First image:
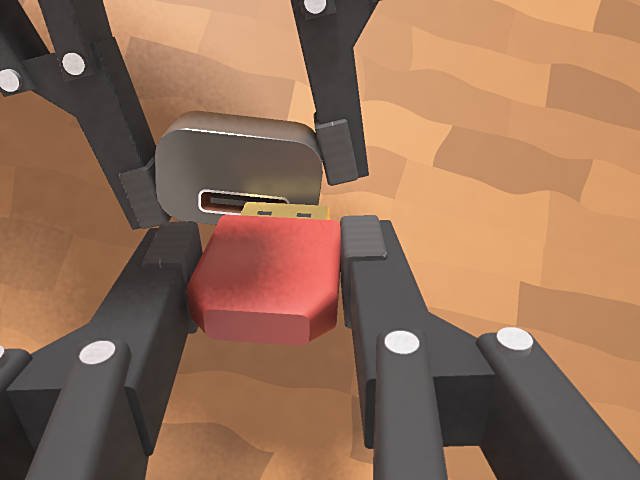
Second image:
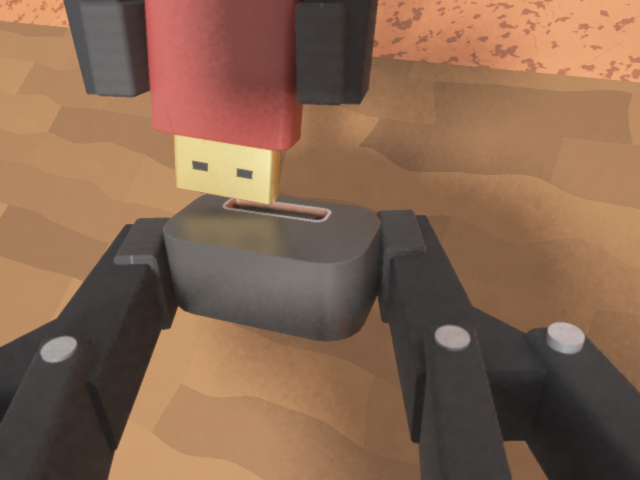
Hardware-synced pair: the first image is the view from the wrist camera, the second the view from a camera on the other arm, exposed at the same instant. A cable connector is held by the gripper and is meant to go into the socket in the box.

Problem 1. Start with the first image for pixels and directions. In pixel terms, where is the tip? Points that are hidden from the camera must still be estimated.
(287, 212)
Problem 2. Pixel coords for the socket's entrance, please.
(244, 204)
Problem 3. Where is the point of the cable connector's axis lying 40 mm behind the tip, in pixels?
(259, 315)
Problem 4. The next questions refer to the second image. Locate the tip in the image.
(226, 192)
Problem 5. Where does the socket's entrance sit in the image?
(276, 208)
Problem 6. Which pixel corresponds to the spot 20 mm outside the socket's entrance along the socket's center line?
(269, 106)
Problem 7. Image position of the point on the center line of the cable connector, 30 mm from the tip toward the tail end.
(227, 31)
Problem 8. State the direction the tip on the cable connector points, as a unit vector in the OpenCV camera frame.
[-0.09, 0.87, 0.48]
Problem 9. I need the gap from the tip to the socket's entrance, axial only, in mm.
2.2 mm
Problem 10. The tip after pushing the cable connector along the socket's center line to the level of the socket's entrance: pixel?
(227, 202)
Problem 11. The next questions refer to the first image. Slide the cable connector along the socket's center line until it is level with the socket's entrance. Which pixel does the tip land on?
(287, 208)
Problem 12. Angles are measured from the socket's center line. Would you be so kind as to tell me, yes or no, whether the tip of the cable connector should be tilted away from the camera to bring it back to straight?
Yes
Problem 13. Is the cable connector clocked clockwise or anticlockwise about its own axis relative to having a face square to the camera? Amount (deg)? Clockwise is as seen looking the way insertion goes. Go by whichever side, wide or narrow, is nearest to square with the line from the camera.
Anticlockwise, 14°
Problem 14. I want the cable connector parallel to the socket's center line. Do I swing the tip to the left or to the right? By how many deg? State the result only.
Left, 5°
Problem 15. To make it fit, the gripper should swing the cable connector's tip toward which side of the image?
Left
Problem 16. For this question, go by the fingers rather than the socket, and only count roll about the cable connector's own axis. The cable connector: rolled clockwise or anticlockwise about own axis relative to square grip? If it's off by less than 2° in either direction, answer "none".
Clockwise
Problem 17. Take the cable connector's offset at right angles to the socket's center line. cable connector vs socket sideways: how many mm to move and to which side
10.5 mm, left
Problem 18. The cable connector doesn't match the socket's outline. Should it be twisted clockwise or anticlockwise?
clockwise
